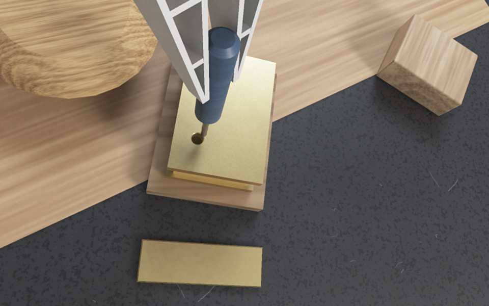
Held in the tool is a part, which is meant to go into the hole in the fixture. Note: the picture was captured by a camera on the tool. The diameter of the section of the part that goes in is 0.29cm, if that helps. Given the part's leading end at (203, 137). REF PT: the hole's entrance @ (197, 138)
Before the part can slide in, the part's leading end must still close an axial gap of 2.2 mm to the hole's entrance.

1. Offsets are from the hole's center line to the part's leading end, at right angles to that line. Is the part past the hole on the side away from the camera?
Yes

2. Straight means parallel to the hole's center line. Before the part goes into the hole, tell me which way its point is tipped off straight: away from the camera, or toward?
Toward

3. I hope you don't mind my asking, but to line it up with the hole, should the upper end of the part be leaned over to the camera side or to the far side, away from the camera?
Camera side

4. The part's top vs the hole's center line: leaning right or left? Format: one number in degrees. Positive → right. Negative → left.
-5

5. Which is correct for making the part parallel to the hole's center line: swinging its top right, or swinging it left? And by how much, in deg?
5° right

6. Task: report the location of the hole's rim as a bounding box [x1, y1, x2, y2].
[191, 132, 203, 144]

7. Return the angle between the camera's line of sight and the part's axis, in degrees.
22

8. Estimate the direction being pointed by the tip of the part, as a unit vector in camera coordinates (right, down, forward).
[-0.18, 0.33, 0.93]

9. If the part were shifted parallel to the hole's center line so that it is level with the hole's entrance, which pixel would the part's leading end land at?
(202, 138)

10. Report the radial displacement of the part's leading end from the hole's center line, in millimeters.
2
